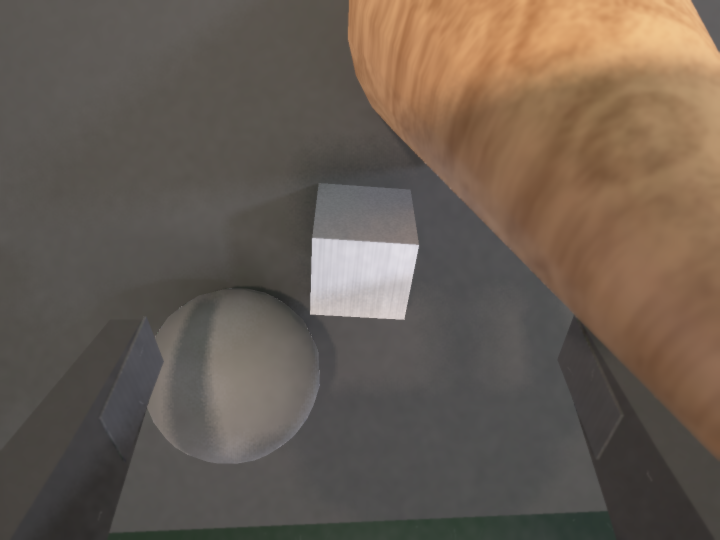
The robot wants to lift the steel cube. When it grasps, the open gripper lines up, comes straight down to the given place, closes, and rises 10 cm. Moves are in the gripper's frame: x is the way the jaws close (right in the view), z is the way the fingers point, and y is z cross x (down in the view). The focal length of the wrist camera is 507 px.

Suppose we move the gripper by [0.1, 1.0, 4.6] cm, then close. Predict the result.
It's held firmly, and lifts cleanly.

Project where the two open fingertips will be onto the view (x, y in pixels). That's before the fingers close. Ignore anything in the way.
[216, 247] and [512, 245]

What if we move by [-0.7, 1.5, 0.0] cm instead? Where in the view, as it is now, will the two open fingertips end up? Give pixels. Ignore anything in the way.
[142, 382] and [519, 381]

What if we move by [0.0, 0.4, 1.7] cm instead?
[180, 297] and [538, 295]
